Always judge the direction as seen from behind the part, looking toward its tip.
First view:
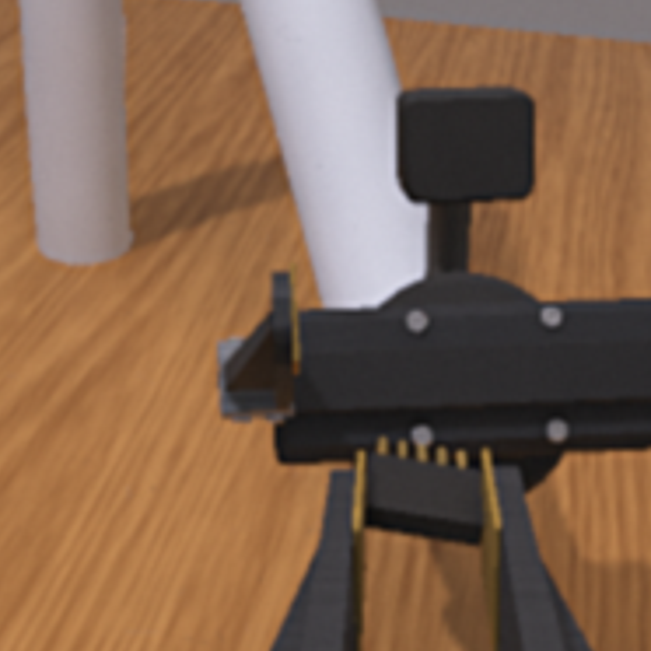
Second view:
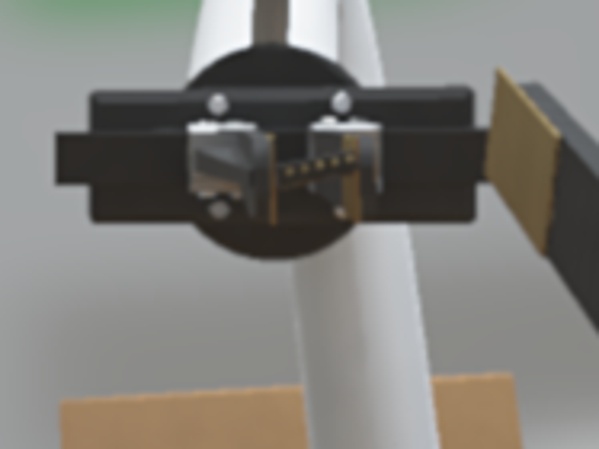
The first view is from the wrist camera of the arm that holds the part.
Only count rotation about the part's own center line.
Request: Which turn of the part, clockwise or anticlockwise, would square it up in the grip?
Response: Anticlockwise

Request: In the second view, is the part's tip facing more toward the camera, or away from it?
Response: Toward

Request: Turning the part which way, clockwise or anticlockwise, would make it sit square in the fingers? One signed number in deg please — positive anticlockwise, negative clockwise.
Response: 11
